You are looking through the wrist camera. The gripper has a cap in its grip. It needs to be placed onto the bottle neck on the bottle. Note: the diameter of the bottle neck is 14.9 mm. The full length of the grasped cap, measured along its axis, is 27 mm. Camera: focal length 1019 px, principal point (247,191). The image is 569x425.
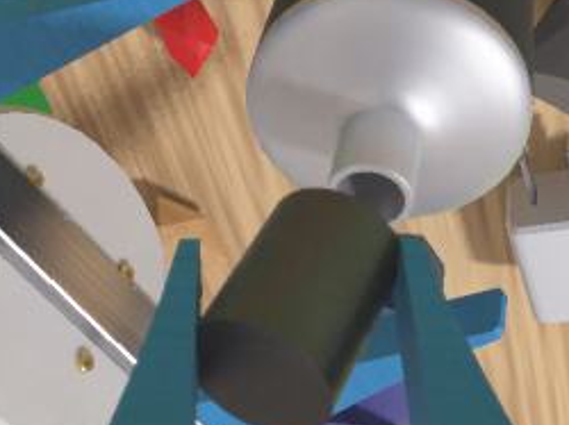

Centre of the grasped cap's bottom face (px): (335,243)
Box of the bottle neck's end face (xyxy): [325, 165, 413, 231]
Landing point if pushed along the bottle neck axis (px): (356,141)
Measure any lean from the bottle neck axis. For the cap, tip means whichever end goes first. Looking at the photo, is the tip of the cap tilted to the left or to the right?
To the right.
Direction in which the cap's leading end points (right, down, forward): [0.42, -0.59, 0.68]
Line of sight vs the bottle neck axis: 42 degrees
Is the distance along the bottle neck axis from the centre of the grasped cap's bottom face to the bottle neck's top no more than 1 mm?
No
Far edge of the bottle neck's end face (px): (362,230)
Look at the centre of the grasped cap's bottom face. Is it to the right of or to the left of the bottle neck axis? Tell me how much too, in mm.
3.8 mm left
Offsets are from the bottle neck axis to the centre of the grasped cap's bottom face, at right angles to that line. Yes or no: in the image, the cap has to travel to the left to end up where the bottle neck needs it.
No
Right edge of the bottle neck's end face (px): (412,207)
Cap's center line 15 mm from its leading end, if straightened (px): (319,320)
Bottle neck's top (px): (369,199)
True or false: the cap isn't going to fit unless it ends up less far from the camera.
False
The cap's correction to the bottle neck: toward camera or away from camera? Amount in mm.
Away from camera, 11.8 mm.
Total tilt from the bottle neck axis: 13 degrees
